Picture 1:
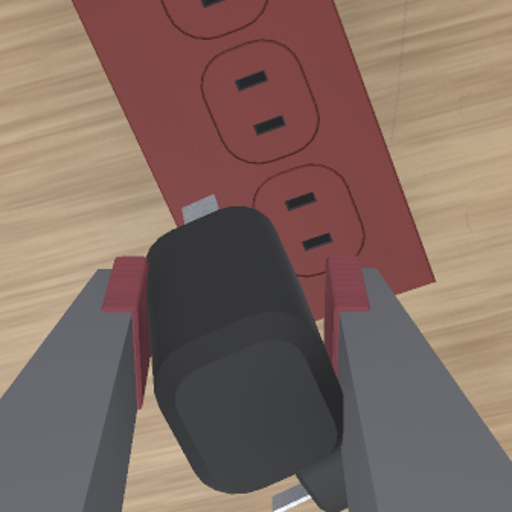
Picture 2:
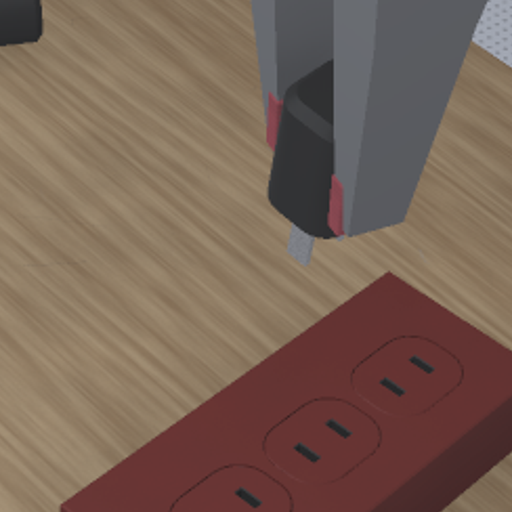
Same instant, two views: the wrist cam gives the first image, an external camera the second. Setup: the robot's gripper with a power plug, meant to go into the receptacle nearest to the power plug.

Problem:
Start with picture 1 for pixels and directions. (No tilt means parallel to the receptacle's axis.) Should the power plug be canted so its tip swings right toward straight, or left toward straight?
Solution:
Right
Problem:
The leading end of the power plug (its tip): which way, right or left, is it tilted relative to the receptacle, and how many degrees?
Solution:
Left, 9°
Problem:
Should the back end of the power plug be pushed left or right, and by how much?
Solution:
Left, 9°
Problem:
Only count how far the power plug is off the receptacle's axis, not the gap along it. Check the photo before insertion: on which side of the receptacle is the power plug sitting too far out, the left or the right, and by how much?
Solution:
The left, 9.8 mm
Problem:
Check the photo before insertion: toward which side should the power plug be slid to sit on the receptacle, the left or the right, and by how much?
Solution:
The right, 9.8 mm
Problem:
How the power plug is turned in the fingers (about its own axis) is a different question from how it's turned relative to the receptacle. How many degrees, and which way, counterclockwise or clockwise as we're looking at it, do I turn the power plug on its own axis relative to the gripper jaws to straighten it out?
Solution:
22 degrees clockwise
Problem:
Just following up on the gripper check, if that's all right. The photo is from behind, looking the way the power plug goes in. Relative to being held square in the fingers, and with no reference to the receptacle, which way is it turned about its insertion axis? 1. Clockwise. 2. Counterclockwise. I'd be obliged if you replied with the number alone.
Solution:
2
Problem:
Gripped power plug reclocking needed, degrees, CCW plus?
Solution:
-22°
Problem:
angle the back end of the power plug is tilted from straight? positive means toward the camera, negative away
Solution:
+2°
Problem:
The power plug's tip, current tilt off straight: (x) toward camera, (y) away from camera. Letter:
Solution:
y
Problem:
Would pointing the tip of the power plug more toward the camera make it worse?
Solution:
No
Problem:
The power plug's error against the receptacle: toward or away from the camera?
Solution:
Away
